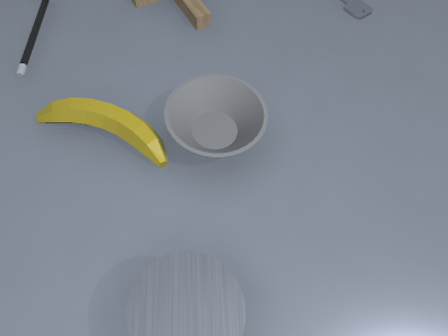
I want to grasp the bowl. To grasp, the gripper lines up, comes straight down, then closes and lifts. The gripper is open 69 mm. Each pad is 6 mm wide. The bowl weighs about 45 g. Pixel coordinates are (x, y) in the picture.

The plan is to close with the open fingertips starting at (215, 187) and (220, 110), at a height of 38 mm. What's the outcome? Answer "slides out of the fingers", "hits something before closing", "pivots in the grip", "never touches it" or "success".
never touches it
